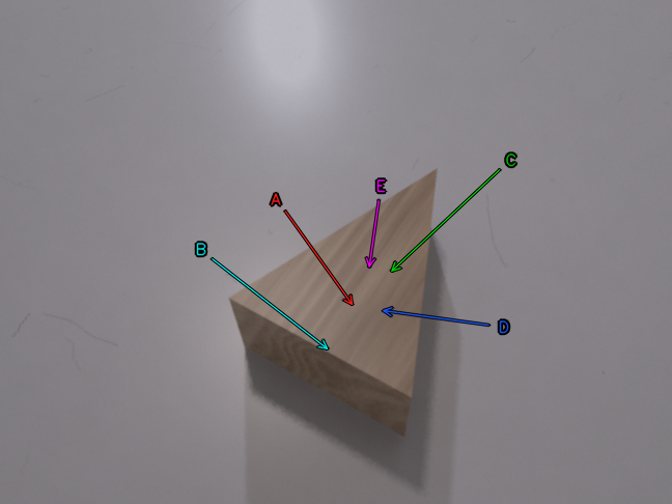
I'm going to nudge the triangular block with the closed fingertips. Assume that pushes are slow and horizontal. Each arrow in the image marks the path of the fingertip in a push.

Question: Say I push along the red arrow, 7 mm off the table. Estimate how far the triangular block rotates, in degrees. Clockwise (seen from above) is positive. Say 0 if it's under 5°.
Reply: 0

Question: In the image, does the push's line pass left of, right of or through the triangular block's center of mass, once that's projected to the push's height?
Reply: Through it

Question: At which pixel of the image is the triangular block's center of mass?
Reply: (362, 303)

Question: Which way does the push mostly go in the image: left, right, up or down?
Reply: down

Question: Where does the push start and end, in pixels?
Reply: From (285, 211) to (352, 304)
